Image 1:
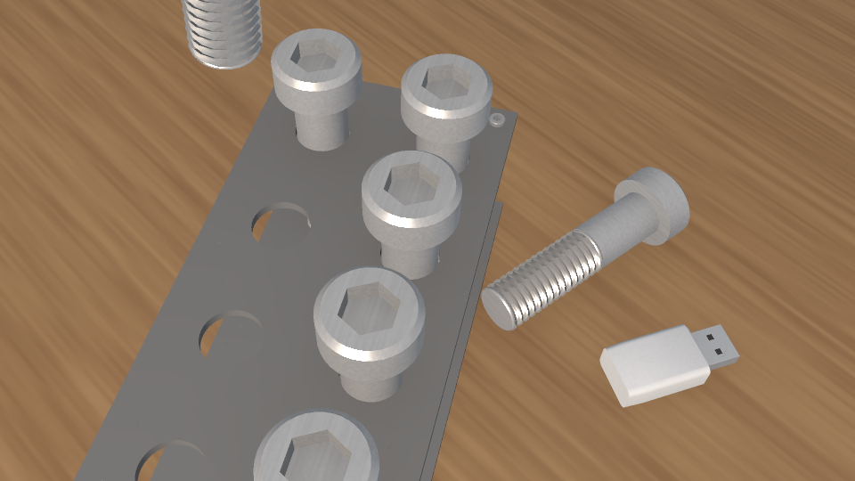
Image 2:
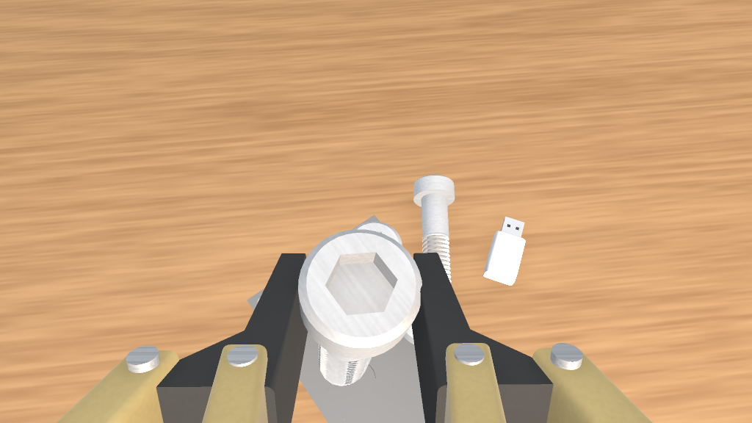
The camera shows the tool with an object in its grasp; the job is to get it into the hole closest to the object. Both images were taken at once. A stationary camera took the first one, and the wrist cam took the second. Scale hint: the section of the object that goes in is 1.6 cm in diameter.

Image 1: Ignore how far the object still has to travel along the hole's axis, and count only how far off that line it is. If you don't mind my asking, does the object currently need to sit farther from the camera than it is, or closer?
closer

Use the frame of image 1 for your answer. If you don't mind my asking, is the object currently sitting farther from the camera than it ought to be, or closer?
farther

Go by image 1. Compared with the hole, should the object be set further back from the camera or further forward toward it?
Further forward

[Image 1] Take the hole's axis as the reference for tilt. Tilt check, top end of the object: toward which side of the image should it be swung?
Left

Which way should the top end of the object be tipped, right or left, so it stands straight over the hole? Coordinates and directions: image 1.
It should be tipped left.

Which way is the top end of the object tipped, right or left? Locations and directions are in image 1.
It's tipped right.

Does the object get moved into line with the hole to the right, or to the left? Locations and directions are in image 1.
right

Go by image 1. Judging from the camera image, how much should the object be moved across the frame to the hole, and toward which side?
5 mm toward the right

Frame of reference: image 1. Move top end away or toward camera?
away
